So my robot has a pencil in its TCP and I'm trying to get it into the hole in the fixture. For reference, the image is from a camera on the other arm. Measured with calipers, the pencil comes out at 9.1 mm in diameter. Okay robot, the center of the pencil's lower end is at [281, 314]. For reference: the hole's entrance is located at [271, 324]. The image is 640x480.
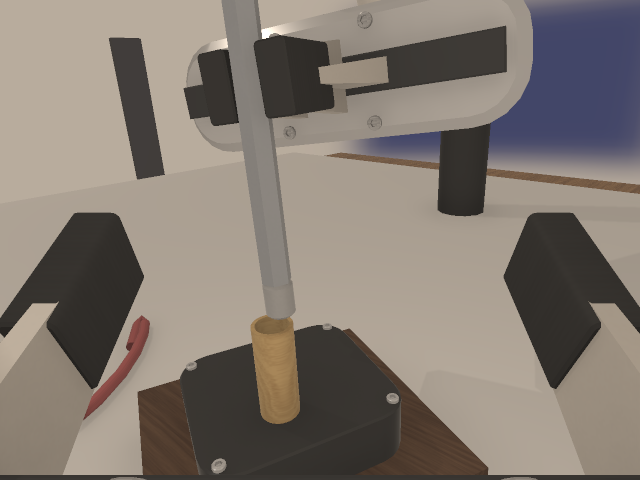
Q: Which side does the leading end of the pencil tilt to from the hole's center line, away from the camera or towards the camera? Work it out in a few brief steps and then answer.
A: If it were straight, the pencil would be seen about 60° from end-on
It's seen about 63° from end-on
Its back end leans 63 - 60 = 3° away from the camera, so its leading end points towards the camera
Answer: Towards

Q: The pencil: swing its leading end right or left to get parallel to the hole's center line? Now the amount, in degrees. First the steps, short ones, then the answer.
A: Leading end at [281, 314]
50 mm back along its center line: [259, 148]
If it were straight, that would be at [266, 149]
The difference has a component of 6.5 px left
At about 3.75 px/mm, that's 6.5 / 3.75 = 1.7 mm
Its back end leans asin(1.7 / 50) = 2° that way, so its leading end points right
Answer: 2° left

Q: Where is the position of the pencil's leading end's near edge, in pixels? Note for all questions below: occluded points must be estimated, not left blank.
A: [282, 319]

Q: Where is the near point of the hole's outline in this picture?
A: [272, 334]

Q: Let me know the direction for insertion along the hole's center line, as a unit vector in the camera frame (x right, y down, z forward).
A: [0.05, 0.94, 0.34]

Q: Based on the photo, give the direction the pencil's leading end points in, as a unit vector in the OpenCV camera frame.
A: [0.09, 0.95, 0.31]

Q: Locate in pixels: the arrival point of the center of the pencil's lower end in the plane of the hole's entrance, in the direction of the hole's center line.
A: [282, 325]
